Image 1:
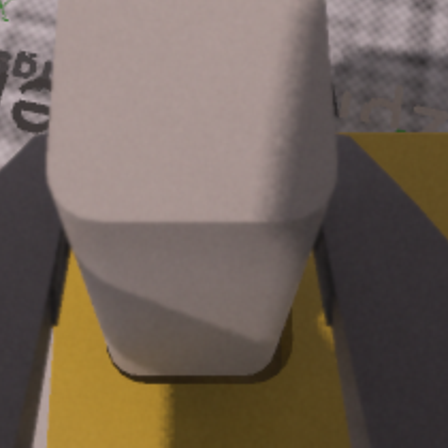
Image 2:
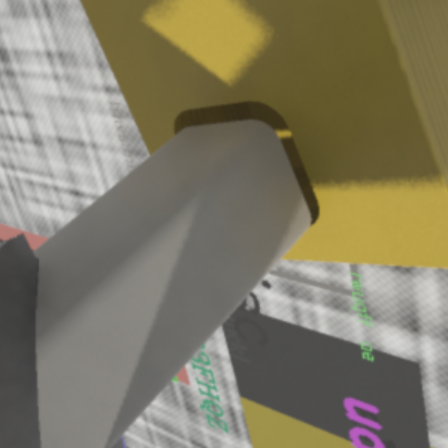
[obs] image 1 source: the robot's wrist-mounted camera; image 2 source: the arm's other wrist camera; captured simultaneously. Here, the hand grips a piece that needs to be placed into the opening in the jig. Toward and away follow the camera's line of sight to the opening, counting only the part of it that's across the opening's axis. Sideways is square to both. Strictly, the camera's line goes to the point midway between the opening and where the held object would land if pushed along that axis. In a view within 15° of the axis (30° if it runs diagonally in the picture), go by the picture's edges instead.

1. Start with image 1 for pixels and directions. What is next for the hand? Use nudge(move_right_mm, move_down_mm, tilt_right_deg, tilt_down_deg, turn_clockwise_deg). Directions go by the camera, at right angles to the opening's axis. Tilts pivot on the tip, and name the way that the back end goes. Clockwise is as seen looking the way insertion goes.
nudge(1.2, -0.9, 0, 0, 0)
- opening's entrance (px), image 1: x=199, y=284
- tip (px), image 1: x=192, y=286
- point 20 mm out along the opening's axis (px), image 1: x=199, y=256
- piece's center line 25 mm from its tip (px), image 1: x=192, y=249
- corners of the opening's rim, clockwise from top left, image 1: x=111, y=193, x=286, y=193, x=295, y=383, x=103, y=383
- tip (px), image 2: x=241, y=178
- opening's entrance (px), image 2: x=243, y=168
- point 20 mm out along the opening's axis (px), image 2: x=191, y=215
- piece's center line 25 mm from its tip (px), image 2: x=175, y=241
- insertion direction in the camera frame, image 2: [0.67, -0.48, 0.57]
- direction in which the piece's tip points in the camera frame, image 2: [0.67, -0.48, 0.57]
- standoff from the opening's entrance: 2.7 mm
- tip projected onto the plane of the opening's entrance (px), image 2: x=248, y=172
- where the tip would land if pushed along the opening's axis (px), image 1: x=192, y=289
